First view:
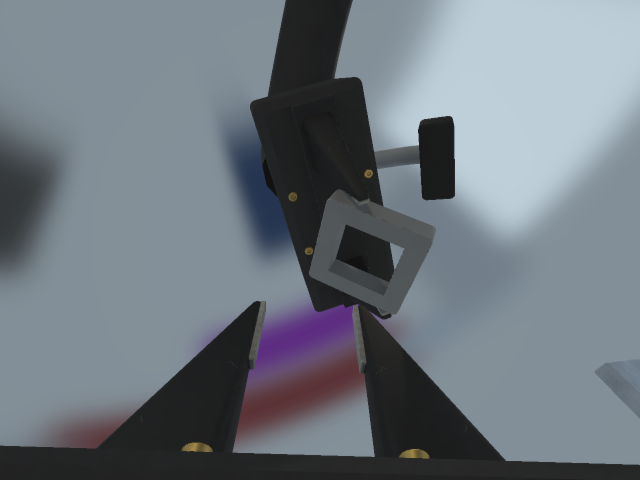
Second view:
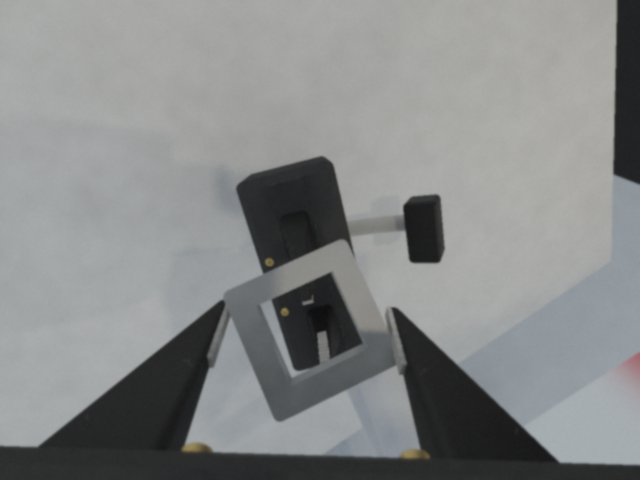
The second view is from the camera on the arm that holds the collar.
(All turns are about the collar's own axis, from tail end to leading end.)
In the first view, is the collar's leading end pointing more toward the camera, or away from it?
Toward

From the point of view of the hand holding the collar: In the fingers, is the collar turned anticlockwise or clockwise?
Anticlockwise
